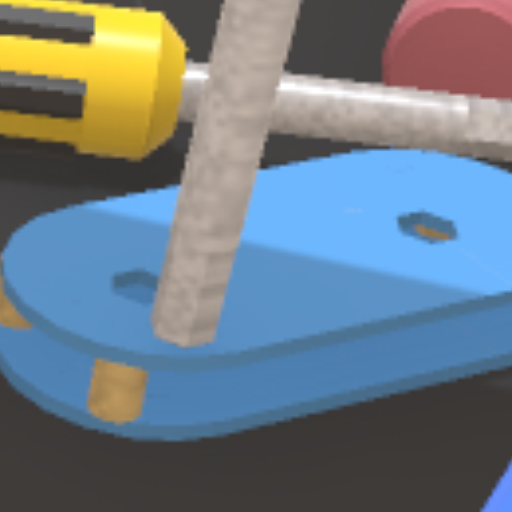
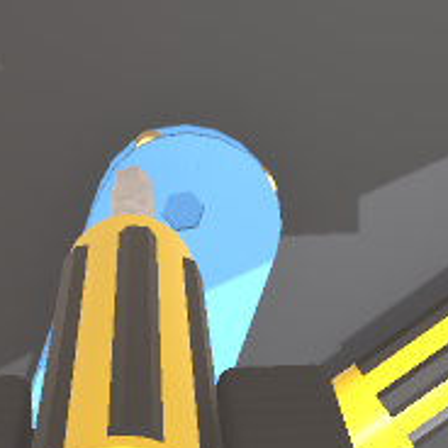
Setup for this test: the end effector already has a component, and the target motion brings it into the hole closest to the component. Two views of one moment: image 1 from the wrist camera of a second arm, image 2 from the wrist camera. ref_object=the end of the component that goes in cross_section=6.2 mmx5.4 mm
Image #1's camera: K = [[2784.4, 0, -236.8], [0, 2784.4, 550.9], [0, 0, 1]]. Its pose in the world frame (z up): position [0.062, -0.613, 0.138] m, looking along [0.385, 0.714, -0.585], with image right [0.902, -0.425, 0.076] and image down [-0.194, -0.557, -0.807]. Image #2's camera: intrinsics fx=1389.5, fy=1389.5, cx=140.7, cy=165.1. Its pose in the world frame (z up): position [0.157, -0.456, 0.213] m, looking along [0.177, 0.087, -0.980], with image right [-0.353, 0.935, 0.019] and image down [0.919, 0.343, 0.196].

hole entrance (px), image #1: (142, 286)
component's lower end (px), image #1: (180, 333)
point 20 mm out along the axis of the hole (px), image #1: (177, 93)
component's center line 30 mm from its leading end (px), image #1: (255, 28)
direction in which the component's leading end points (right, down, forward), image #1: [-0.13, 0.82, 0.56]
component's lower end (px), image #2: (132, 183)
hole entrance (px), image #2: (183, 211)
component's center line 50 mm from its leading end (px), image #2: (129, 296)
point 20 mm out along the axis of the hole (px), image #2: (190, 244)
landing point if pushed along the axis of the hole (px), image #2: (132, 183)
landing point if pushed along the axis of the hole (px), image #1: (180, 336)
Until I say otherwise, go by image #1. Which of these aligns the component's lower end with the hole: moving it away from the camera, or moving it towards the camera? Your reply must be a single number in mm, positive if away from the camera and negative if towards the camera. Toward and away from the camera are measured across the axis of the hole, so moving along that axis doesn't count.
+7.8
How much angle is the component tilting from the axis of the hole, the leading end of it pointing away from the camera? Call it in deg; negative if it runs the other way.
-1.9
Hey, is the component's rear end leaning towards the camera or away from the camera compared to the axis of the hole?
away
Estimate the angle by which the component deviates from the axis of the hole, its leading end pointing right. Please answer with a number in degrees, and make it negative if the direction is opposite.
-2.5
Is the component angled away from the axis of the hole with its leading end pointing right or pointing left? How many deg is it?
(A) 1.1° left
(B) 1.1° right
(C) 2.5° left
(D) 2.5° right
C
